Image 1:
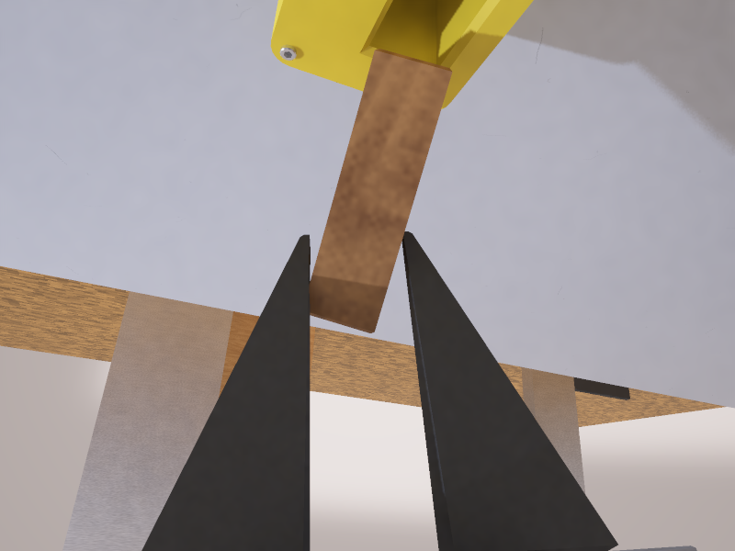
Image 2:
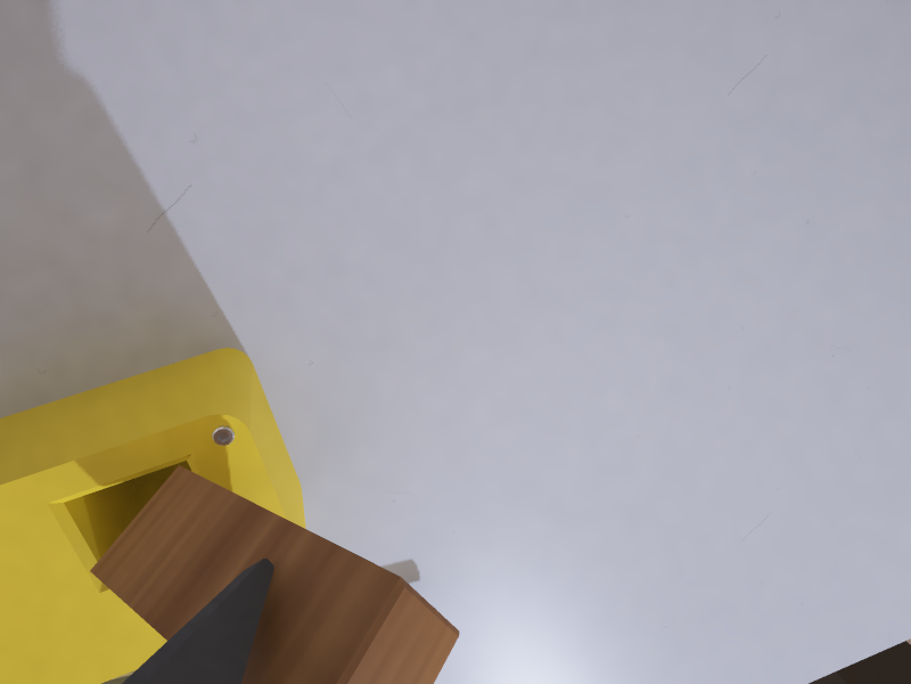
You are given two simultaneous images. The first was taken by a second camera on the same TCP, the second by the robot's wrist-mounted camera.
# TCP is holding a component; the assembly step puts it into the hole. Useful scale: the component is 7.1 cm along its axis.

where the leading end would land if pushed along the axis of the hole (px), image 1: [414, 46]
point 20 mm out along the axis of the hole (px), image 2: [128, 581]
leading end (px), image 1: [413, 71]
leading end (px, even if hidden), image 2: [168, 538]
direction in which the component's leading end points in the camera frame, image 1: [0.28, -0.95, -0.13]
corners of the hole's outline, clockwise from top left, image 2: [60, 507], [185, 464], [221, 540], [104, 583]
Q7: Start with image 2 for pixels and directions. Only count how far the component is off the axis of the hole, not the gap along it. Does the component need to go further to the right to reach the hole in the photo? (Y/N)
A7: N
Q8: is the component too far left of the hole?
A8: no
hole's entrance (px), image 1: [425, 28]
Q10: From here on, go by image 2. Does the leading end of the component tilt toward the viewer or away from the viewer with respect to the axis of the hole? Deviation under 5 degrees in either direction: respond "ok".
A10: away
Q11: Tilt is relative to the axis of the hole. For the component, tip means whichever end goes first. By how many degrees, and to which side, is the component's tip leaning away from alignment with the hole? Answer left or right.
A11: 28 degrees, left
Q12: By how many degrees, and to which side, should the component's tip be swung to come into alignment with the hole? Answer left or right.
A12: 28 degrees, right
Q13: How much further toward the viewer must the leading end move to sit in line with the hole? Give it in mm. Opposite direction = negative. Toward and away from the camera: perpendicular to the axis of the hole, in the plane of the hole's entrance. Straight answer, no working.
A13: -3.6
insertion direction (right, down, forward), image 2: [-0.27, -0.32, 0.91]
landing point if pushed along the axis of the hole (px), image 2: [173, 514]
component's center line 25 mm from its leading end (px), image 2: [228, 578]
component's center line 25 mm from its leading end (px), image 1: [387, 160]
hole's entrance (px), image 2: [144, 524]
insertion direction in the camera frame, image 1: [0.06, -0.91, 0.40]
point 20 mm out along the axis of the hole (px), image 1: [424, 85]
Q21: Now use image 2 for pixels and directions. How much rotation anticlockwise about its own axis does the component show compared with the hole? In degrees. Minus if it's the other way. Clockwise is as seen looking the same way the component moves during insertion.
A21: 21
